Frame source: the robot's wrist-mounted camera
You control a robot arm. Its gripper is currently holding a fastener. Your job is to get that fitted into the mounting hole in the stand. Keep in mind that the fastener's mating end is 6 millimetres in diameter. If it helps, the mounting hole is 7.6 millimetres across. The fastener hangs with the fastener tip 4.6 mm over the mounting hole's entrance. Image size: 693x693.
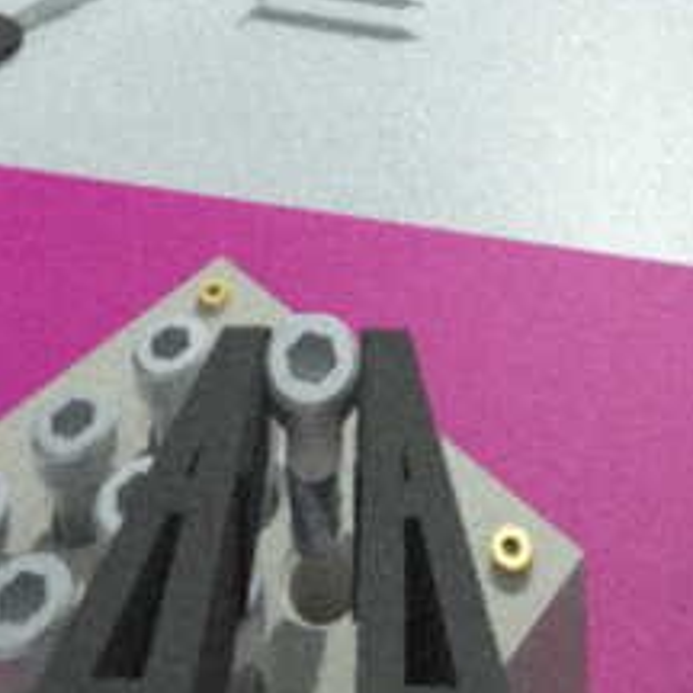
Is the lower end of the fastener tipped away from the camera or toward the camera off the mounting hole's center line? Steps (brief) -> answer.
Lower end at [316, 531]
20 mm back along its center line: [313, 407]
If it were straight, that would be at [304, 364]
The difference has a component of 39.4 px toward the camera
At about 8.69 px/mm, that's 39.4 / 8.69 = 4.5 mm
Its top leans asin(4.5 / 20) = 13° that way, so its lower end points away from the camera
=> Away

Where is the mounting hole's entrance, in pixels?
[323, 576]

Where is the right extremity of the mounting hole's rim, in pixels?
[358, 569]

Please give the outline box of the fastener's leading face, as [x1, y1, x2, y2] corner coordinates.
[289, 499, 343, 564]

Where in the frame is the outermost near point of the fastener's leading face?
[319, 564]

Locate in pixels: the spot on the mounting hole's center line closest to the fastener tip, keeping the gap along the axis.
[320, 538]

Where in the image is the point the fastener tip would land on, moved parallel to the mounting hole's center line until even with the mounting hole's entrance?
[319, 568]
